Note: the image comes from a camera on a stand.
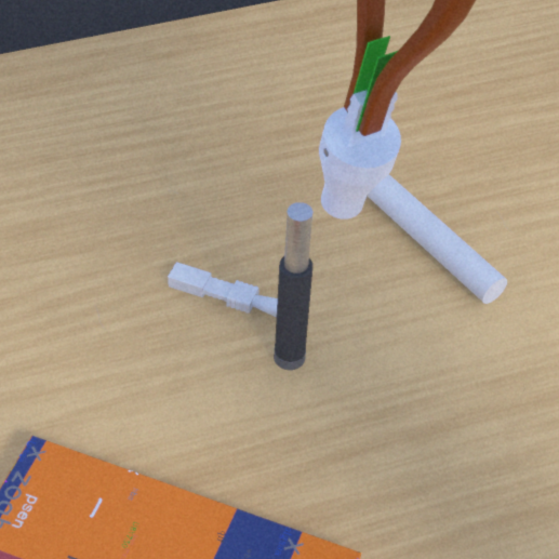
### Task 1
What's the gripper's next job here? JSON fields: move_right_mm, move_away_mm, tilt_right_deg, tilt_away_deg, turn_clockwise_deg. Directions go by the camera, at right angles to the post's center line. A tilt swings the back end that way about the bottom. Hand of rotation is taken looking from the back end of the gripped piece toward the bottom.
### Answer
{"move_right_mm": -15.6, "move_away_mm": -2.8, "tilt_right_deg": -6, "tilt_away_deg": 9, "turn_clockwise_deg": 0}

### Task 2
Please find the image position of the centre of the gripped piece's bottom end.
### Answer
(341, 201)

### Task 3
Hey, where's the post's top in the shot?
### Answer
(300, 211)

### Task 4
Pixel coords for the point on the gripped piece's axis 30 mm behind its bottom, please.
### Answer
(357, 153)

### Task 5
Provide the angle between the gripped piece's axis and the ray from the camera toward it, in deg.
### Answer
37°

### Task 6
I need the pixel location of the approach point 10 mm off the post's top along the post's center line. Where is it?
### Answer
(301, 193)

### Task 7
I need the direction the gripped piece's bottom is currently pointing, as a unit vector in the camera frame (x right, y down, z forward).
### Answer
[-0.10, 0.45, 0.89]

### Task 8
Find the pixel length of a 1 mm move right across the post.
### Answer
2.6

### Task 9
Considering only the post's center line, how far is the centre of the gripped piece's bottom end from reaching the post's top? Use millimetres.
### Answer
4.4 mm

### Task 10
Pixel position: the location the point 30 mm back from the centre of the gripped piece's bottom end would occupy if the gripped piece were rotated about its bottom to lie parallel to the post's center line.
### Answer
(348, 143)

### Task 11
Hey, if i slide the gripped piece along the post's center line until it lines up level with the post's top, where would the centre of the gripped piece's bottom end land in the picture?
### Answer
(341, 209)

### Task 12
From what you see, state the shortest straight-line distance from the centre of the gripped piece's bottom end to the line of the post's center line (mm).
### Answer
15.9 mm
